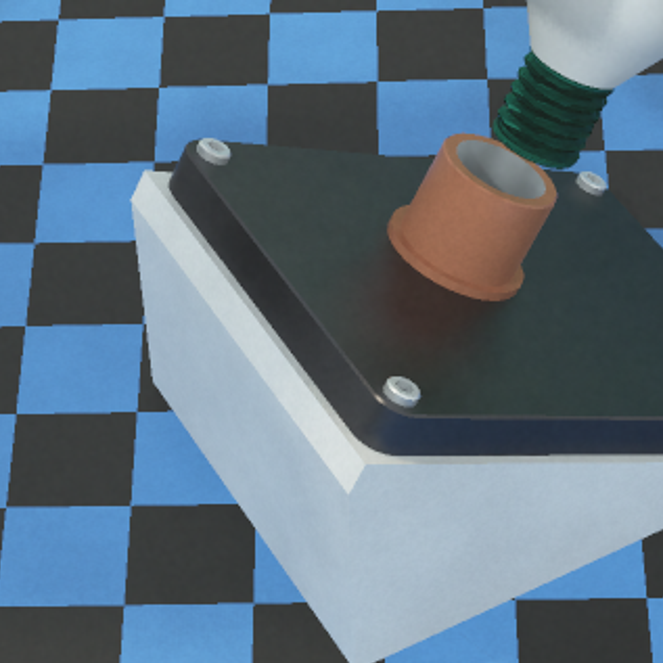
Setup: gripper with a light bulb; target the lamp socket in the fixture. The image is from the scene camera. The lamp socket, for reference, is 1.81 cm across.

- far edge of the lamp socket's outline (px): (510, 152)
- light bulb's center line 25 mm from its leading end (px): (594, 22)
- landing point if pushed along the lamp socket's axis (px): (506, 193)
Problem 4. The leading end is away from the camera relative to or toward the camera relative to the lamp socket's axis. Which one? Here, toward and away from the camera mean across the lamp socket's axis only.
toward
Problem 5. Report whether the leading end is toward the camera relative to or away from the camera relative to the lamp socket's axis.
toward
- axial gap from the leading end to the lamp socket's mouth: 10.6 mm
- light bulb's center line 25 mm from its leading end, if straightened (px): (598, 25)
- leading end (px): (533, 144)
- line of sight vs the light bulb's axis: 68.7°
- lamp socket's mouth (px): (501, 169)
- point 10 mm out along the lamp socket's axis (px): (525, 123)
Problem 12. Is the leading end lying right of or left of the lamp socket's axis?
right
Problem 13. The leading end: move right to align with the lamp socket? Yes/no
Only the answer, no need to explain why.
no
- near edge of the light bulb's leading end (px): (525, 159)
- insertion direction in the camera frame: [-0.39, 0.75, 0.53]
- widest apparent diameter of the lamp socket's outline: 99 px
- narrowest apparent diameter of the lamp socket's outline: 39 px
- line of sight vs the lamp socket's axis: 66.9°
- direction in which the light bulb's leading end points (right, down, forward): [-0.37, 0.77, 0.52]
